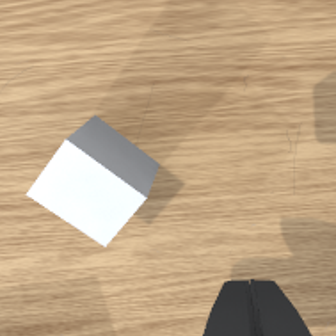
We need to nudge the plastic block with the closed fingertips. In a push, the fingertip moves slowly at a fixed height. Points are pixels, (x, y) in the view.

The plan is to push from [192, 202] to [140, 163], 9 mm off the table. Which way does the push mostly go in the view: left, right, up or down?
left

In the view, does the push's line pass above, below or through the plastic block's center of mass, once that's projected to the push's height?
Above it

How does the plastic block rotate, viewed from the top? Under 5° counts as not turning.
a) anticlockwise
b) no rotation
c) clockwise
a
